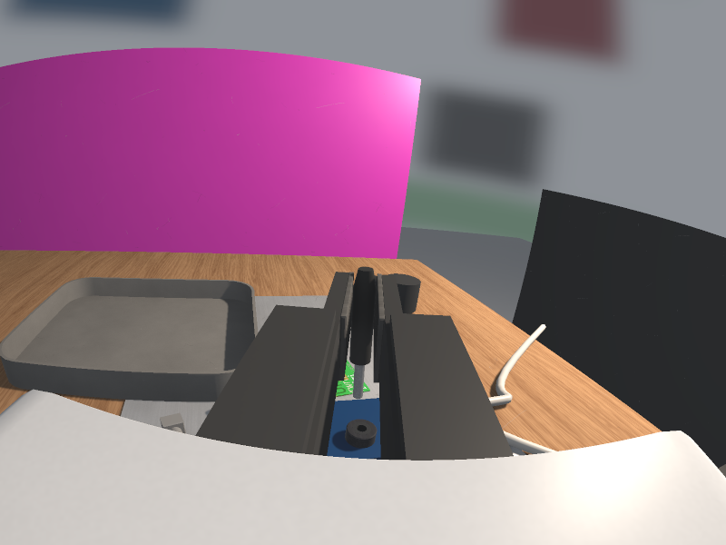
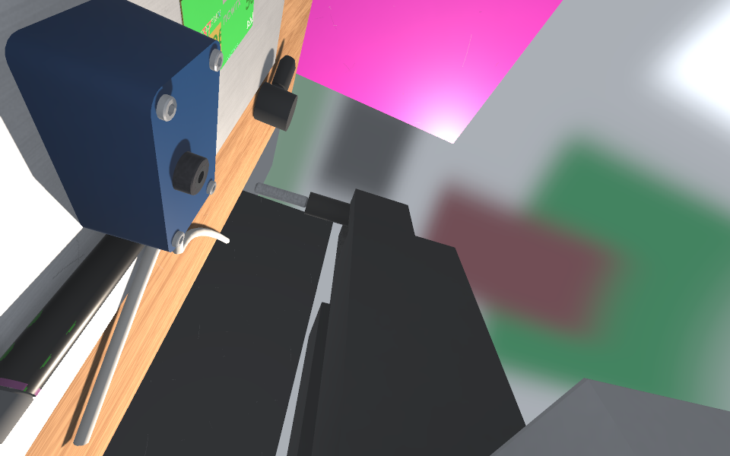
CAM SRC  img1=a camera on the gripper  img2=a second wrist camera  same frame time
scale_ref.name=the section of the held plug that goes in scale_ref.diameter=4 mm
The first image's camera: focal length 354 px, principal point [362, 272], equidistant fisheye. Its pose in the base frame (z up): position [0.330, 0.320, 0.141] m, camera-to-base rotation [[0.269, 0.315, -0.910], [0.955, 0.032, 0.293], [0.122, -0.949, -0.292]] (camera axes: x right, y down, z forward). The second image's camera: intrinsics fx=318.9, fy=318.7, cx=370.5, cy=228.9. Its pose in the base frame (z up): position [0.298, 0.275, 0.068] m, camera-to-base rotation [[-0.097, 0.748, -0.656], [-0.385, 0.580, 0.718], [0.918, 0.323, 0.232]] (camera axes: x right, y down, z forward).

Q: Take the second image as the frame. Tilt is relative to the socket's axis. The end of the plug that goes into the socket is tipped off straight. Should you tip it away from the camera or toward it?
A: toward

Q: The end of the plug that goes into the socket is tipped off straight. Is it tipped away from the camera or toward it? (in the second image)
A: away

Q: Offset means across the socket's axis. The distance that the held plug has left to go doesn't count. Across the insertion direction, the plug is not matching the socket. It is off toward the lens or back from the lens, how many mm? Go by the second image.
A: Toward the lens, 2.6 mm.

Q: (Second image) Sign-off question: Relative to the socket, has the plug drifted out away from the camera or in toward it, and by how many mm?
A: In toward the camera, 2.6 mm
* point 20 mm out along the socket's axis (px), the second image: [260, 197]
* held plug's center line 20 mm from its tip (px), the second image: [312, 204]

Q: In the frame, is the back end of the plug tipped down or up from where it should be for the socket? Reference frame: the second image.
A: up

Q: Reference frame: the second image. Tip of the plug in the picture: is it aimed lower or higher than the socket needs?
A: lower
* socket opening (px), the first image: [361, 428]

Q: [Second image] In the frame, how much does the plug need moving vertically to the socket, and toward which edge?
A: 2.9 mm, toward the bottom edge

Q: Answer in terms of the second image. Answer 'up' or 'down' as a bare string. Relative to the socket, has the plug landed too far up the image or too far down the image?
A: up
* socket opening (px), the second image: [200, 177]
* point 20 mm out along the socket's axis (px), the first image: [367, 392]
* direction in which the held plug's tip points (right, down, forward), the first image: [-0.06, 0.95, 0.30]
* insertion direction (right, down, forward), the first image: [-0.12, 0.95, 0.29]
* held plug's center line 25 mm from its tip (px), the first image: [361, 343]
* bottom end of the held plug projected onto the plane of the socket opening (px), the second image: [201, 168]
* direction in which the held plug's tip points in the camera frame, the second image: [-0.94, -0.28, -0.19]
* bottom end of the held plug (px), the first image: [357, 397]
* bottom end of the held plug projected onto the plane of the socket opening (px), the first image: [353, 428]
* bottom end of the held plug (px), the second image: [255, 187]
